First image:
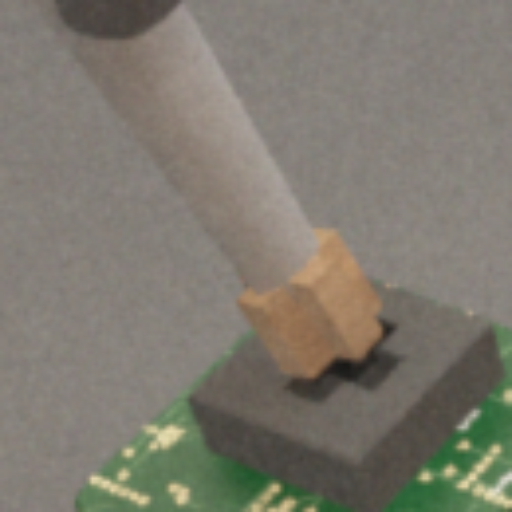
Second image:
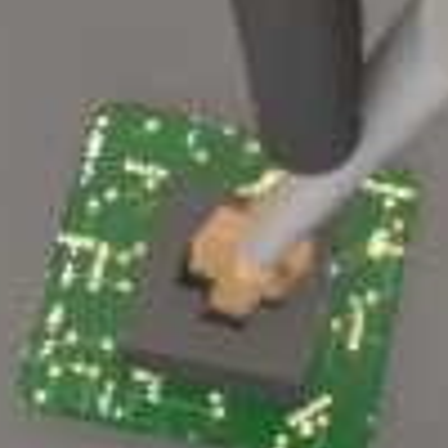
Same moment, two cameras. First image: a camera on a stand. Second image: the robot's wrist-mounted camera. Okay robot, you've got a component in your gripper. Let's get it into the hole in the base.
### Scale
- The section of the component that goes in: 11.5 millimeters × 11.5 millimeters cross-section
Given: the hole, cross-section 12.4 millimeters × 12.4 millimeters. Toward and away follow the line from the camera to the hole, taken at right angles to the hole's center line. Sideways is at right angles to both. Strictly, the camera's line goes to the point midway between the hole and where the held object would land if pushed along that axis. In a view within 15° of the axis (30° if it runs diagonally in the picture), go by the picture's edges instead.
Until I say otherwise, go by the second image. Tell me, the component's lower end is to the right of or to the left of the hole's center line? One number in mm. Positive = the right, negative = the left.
0.1
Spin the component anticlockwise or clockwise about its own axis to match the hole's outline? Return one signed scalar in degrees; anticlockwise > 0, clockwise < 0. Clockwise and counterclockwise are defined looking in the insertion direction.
2
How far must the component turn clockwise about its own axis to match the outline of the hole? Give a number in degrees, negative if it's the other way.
-2
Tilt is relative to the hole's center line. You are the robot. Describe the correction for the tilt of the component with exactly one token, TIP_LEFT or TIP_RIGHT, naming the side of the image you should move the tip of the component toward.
TIP_RIGHT
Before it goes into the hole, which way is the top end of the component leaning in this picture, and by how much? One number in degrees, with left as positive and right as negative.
-15°
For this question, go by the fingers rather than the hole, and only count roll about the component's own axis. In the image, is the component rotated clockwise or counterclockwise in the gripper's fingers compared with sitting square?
clockwise
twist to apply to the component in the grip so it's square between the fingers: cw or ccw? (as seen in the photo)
ccw
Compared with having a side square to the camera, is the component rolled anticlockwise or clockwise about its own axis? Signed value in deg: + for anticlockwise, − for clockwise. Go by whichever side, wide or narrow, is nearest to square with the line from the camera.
24
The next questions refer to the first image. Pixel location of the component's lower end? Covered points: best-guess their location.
x=335, y=340
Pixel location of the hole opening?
x=340, y=356
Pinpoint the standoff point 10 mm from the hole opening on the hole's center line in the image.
x=317, y=288
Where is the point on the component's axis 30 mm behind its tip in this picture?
x=189, y=119
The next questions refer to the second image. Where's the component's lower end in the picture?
x=234, y=270
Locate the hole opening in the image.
x=233, y=276
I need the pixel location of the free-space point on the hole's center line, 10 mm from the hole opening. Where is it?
x=237, y=245
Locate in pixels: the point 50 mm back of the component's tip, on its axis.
x=397, y=89
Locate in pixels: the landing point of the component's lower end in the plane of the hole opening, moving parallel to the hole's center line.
x=234, y=277
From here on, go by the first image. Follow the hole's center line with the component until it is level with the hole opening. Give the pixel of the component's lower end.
x=340, y=355
